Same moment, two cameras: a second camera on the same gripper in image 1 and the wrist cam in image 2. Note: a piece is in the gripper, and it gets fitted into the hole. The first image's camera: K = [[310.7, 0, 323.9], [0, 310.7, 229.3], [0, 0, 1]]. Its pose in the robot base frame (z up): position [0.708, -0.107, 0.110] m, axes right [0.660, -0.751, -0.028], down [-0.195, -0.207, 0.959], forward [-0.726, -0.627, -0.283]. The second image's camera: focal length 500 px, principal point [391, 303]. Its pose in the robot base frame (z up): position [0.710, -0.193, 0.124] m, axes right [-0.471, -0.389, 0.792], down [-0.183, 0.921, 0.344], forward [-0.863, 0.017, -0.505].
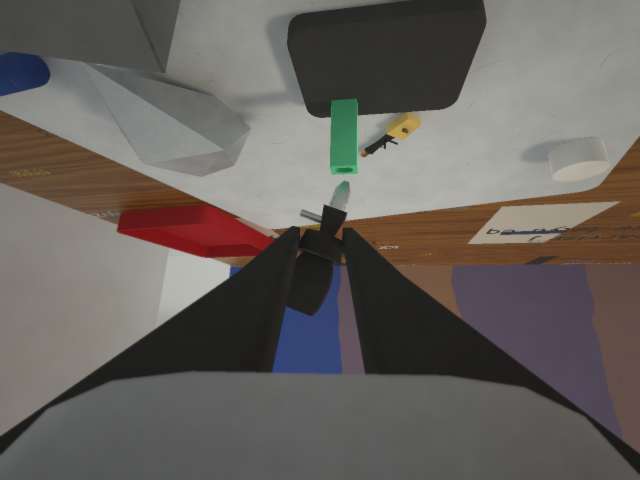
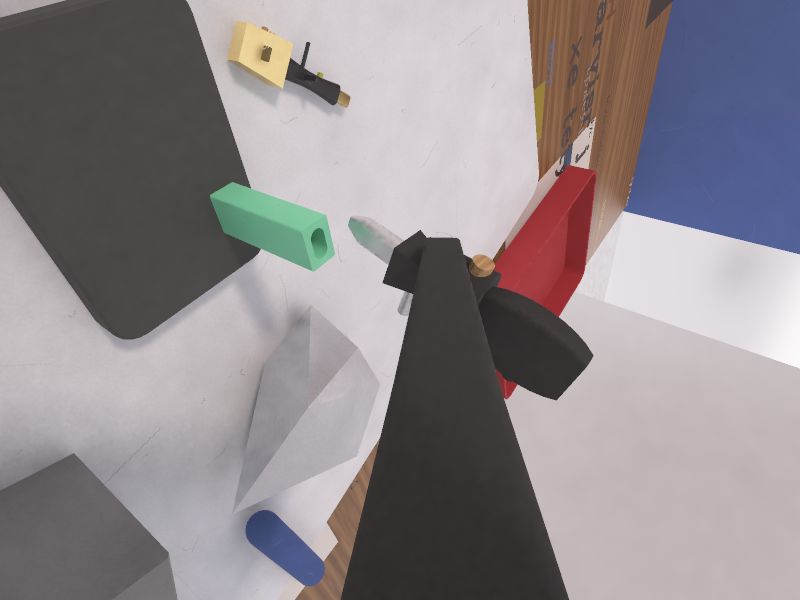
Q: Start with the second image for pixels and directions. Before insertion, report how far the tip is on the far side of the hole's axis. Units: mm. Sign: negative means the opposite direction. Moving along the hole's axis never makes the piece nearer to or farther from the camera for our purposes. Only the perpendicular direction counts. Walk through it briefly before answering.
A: The second image: tip at [350, 221], hole at [319, 243]
The first image: tip at [346, 182], hole at [344, 170]
Let g be the gap along the axis, d the offset away from the second image's camera, and s the offset downward in the second image
s ≈ -7.9 mm
In the second image it looks 5.3 mm out along the axis: 0.76 g + 0.65 d + 0.03 s = 5.3
In the first image it looks 1.3 mm across the axis (right is positive): -0.63 d - 0.77 s = 1.3
Solving: g = 0.8 mm, d = 7.6 mm
Answer: +7.6
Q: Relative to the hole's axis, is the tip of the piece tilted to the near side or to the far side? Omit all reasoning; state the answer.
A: Near side
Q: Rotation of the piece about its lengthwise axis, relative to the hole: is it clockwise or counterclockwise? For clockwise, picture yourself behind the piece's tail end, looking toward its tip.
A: Clockwise
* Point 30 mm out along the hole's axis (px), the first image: [343, 233]
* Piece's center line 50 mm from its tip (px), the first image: [309, 278]
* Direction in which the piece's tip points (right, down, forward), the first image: [0.35, -0.91, 0.24]
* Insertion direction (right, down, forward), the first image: [0.03, -0.96, 0.28]
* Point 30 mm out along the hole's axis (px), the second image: [421, 283]
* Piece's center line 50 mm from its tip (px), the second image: [517, 338]
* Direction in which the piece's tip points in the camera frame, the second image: [-0.77, -0.57, 0.27]
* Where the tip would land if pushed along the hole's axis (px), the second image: [348, 220]
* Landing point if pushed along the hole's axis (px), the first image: [346, 180]
